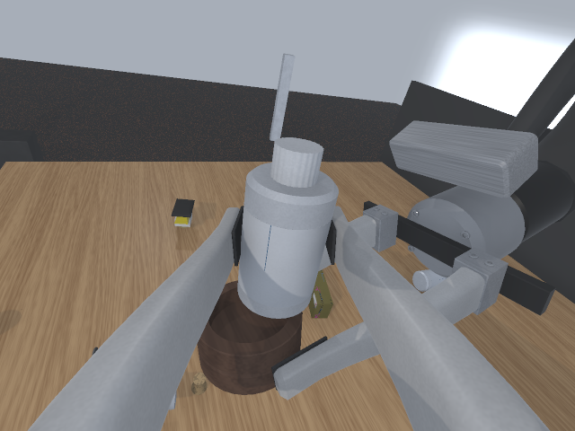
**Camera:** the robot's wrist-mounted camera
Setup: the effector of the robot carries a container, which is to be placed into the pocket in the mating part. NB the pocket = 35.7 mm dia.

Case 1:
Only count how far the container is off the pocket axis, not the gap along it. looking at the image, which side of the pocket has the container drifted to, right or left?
right
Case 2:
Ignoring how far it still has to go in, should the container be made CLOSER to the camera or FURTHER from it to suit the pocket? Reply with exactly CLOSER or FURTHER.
CLOSER
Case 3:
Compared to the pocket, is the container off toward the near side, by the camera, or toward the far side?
Toward the far side, 6 mm.
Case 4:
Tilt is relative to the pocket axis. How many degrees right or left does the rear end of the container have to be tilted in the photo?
7° left.
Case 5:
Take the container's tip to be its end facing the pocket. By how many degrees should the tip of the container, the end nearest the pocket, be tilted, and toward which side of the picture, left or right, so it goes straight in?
7° to the right
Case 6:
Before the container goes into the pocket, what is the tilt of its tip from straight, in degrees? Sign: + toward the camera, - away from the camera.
-7°
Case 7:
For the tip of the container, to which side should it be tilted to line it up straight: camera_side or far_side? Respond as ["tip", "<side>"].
["tip", "camera_side"]
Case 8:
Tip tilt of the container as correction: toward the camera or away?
As correction, the tip should be tilted 7° toward the camera.
